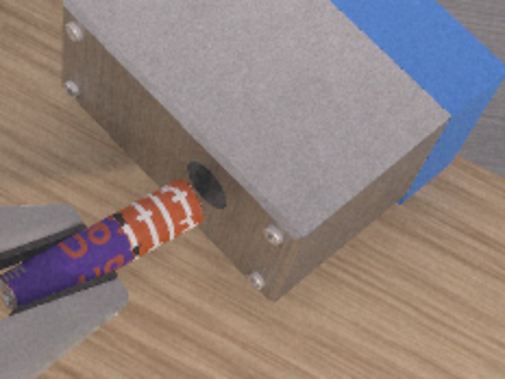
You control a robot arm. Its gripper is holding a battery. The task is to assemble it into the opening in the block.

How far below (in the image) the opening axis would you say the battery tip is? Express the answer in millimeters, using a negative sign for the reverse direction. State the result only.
0
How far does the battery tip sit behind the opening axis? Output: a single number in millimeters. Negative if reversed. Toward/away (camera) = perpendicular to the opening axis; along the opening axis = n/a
1
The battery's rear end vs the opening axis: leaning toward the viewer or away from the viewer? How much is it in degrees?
2 degrees away
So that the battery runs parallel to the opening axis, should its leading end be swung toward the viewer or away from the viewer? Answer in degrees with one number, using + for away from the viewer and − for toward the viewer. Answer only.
2
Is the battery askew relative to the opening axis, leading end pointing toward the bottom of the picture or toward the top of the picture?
down
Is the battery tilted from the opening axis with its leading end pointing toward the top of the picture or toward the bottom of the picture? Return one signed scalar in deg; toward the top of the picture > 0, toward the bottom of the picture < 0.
-10
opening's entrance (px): (207, 185)
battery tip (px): (190, 200)
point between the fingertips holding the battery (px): (97, 255)
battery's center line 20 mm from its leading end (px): (109, 244)
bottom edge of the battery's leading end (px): (202, 221)
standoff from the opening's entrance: 5 mm
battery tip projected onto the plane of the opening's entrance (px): (206, 187)
